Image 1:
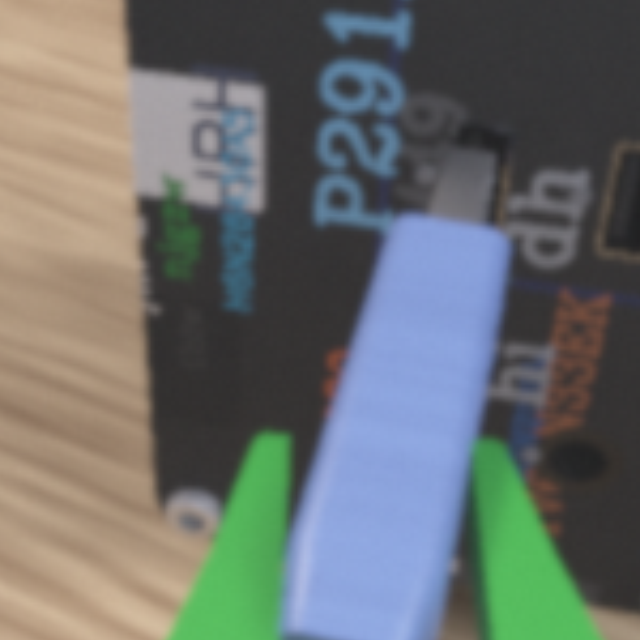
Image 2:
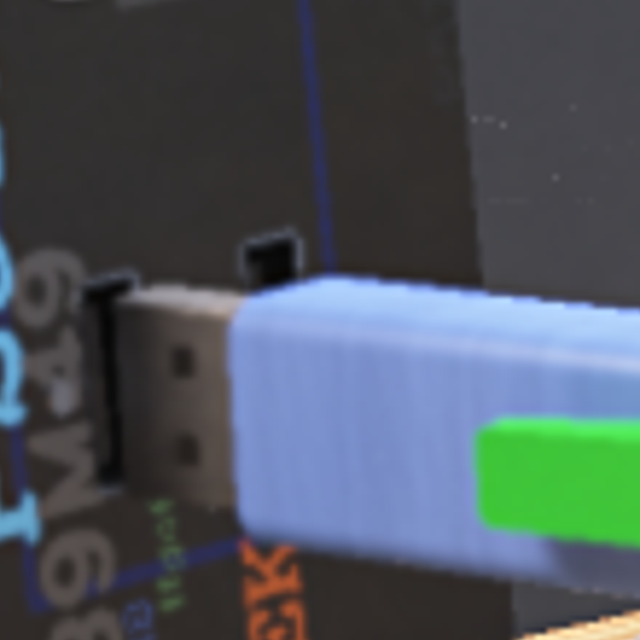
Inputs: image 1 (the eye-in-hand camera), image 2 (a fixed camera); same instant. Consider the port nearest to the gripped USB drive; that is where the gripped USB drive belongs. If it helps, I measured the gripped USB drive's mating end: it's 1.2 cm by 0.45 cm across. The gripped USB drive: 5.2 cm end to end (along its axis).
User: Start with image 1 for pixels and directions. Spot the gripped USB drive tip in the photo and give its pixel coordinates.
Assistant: [465, 199]
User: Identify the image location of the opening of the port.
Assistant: [478, 181]
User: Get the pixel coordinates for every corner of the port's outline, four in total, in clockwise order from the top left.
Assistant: [460, 124], [511, 130], [496, 235], [448, 228]
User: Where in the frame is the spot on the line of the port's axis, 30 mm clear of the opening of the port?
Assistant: [442, 392]
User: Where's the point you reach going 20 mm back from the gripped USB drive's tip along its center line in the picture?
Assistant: [429, 343]
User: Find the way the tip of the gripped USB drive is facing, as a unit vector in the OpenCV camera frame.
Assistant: [0.23, -0.61, 0.76]
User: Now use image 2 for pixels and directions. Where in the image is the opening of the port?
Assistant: [116, 382]
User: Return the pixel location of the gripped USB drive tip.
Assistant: [142, 390]
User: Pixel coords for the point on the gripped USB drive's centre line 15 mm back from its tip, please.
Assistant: [328, 414]
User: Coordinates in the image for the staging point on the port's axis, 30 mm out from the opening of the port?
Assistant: [505, 395]
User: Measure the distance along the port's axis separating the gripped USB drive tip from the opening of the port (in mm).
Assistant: 3
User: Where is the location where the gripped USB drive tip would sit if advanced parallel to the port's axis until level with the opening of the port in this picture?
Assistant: [106, 389]
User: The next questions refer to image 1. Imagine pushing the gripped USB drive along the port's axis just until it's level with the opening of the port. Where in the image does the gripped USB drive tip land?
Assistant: [469, 182]
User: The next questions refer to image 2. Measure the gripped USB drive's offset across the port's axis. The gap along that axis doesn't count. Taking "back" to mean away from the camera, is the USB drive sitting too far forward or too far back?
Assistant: too far forward
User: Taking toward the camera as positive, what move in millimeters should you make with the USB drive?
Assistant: -1 mm
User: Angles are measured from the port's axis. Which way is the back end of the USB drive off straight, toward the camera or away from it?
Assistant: Toward the camera, by 2°.
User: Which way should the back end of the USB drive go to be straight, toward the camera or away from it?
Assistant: Away from the camera, by 2°.
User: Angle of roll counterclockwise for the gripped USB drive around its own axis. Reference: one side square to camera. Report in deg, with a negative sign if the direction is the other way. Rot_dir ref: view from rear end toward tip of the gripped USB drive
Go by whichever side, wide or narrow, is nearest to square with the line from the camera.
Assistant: 15
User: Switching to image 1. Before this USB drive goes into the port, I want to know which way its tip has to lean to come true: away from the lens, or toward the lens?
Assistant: Away from the lens
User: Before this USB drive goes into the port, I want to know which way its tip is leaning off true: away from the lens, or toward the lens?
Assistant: Toward the lens
